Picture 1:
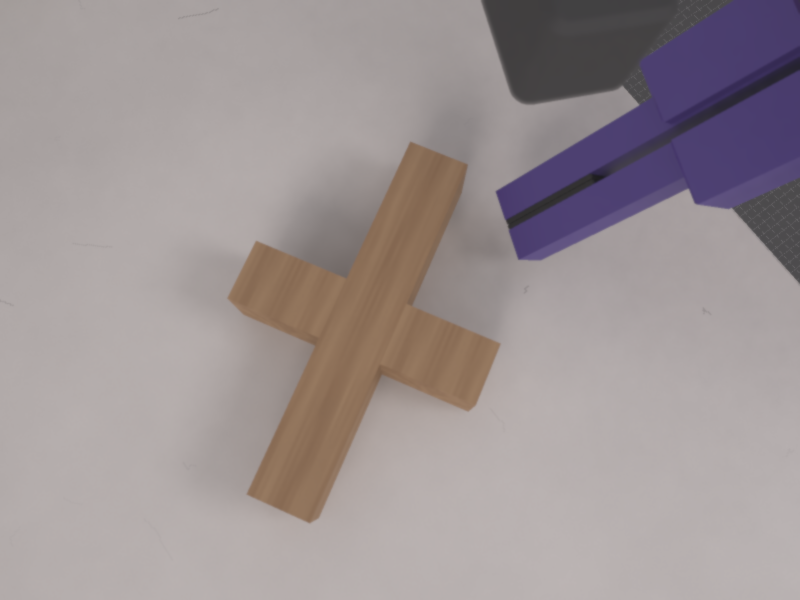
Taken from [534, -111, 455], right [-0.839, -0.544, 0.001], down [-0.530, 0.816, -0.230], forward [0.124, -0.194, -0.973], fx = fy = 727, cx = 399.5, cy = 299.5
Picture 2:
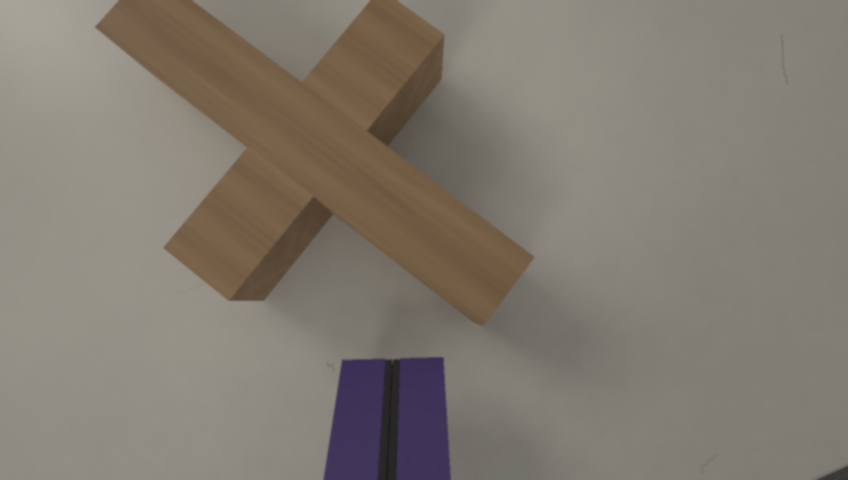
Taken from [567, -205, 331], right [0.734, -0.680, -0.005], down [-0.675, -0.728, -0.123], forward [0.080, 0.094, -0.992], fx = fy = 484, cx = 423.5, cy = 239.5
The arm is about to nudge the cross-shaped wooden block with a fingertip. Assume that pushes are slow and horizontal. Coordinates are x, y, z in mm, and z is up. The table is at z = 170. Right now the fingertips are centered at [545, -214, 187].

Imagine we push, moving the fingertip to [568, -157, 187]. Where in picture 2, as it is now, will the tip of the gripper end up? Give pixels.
[322, 180]

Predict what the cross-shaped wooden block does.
It slides along with almost no turn.
